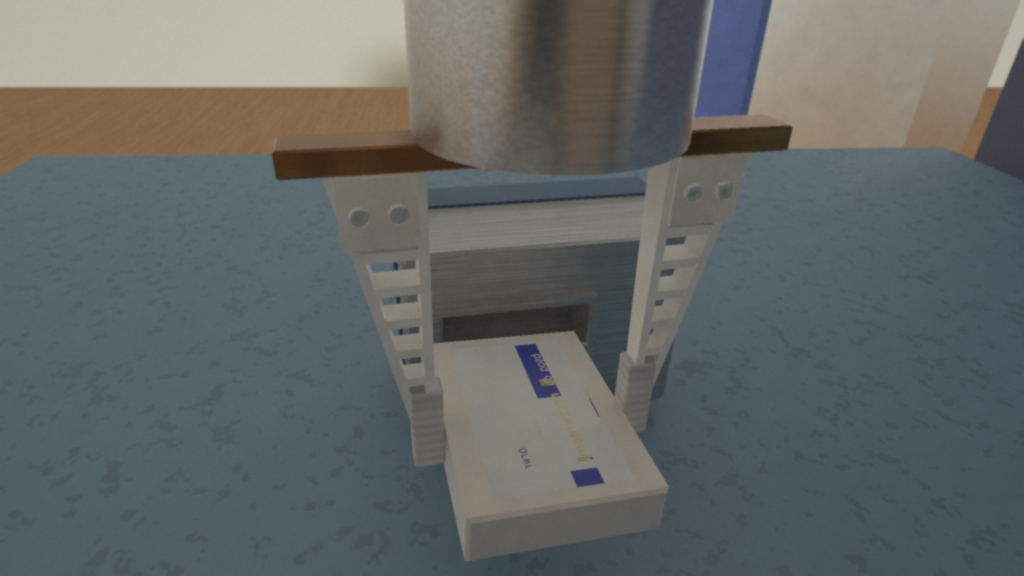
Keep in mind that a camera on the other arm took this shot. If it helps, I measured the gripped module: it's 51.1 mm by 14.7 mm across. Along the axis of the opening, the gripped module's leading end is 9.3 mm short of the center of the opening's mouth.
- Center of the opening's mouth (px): [517, 332]
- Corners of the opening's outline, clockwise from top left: [443, 319], [590, 305], [586, 343], [444, 359]

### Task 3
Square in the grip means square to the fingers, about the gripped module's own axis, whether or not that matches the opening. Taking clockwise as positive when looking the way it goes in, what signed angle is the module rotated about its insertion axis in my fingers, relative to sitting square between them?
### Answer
2°

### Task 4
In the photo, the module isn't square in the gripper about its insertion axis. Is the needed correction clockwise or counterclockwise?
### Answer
Counterclockwise

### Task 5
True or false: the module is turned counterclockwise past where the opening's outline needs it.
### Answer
False

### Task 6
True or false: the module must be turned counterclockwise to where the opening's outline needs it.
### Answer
True

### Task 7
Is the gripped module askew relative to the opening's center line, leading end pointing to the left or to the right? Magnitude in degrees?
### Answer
1 deg left

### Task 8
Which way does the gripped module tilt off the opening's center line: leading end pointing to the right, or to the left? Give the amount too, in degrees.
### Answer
1 deg left
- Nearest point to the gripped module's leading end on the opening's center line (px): [524, 347]
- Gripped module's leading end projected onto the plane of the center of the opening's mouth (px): [494, 338]
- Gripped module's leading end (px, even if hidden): [500, 353]
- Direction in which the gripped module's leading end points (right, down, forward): [-0.24, -0.48, 0.84]
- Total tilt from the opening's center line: 1 deg
